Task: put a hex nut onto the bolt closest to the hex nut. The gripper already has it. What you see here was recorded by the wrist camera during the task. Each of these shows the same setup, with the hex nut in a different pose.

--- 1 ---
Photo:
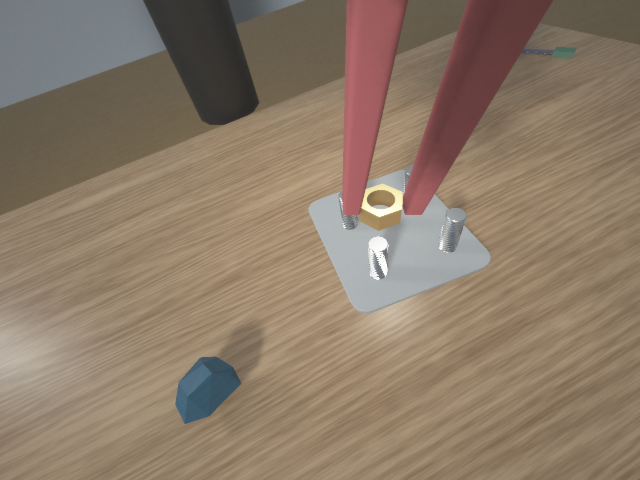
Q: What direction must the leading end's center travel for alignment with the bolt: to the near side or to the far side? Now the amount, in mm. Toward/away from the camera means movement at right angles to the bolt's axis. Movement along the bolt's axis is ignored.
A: Far side, 5 mm

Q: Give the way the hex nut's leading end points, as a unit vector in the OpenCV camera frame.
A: [0.14, 0.62, 0.77]

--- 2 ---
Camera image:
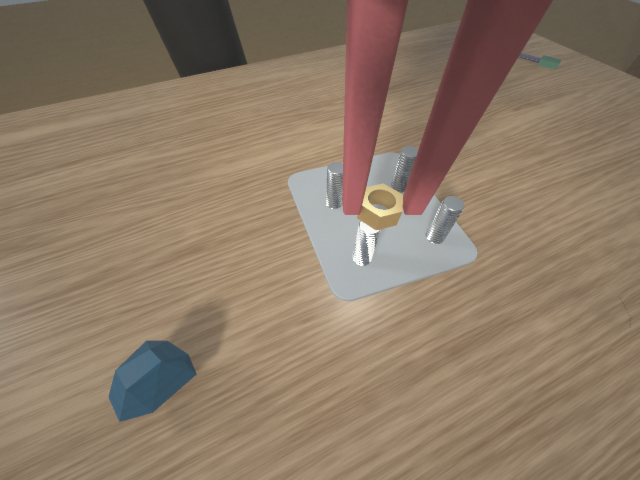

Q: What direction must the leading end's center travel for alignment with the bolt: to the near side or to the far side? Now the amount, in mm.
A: 0 mm

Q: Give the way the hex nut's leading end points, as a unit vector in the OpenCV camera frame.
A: [-0.03, 0.59, 0.81]

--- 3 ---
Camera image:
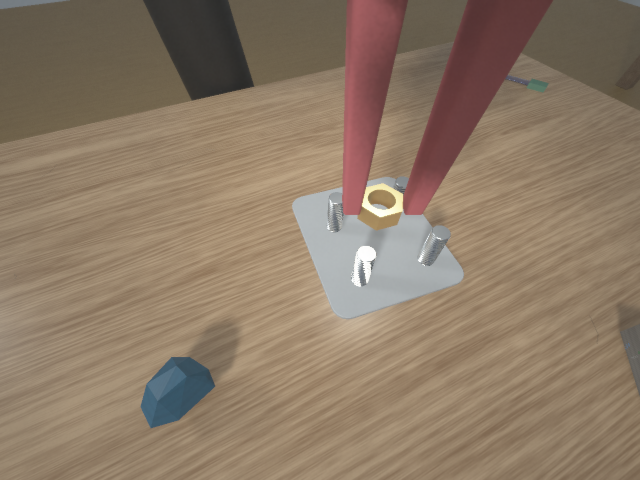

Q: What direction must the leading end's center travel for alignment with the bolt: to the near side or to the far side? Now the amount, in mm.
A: 0 mm

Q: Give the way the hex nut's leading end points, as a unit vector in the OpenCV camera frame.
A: [0.00, 0.59, 0.81]

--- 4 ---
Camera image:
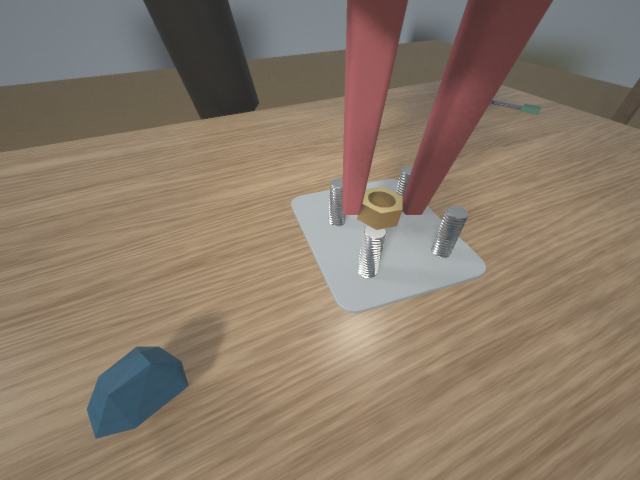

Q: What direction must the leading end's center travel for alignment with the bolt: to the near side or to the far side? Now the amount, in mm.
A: 0 mm

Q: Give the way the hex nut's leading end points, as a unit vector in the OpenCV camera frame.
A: [-0.05, 0.72, 0.69]
